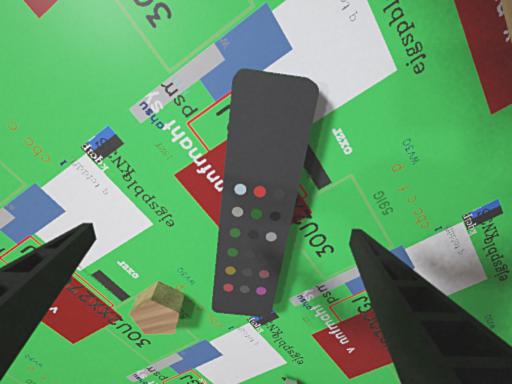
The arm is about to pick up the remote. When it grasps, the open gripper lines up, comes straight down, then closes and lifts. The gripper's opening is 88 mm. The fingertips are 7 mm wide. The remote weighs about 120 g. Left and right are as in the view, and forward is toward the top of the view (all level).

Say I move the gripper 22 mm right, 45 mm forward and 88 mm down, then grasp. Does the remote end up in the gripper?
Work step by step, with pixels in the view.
Open fingertips: [193, 68] and [357, 72]
Their height above the table: 10 mm
Way in: clear.
The fingers overlap it by 9 mm from their tips.
They meet a corner or a slope.
That's too steep for friction to hold.
Answer: No.

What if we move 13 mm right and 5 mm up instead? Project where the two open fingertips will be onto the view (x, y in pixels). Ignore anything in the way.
[128, 239] and [394, 245]

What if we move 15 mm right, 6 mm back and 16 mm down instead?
[153, 220] and [374, 225]

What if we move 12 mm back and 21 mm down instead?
[125, 226] and [332, 230]

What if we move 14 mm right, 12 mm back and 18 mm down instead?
[156, 231] and [367, 236]

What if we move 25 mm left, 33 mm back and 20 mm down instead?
[77, 267] and [272, 271]

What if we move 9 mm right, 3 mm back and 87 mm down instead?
[179, 154] and [325, 157]

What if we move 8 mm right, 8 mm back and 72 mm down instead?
[172, 171] and [327, 175]

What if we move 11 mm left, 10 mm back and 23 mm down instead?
[101, 219] and [307, 223]
